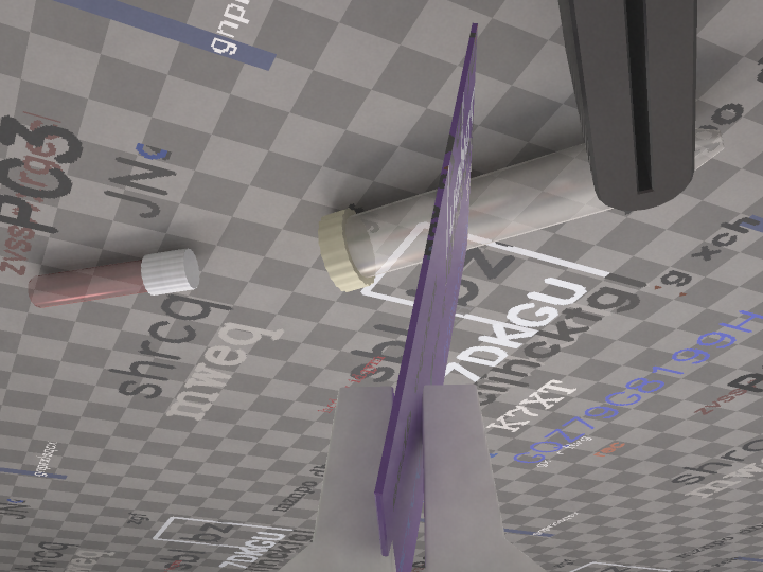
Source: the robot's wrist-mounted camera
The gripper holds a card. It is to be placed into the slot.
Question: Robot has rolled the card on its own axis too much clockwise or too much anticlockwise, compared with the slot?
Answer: clockwise
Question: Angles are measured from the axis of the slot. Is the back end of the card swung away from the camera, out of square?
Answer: No
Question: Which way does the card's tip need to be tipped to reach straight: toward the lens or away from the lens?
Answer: Toward the lens, by 9.5°.
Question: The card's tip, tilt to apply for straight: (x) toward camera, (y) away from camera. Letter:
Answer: x
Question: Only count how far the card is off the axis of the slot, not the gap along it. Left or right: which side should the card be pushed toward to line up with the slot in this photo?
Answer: right
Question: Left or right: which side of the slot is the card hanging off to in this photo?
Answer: left
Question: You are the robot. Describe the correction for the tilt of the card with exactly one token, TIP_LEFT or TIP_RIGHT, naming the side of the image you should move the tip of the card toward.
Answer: TIP_LEFT
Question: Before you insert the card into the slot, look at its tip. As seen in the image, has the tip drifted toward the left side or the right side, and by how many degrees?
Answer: The right side, 10.5 degrees
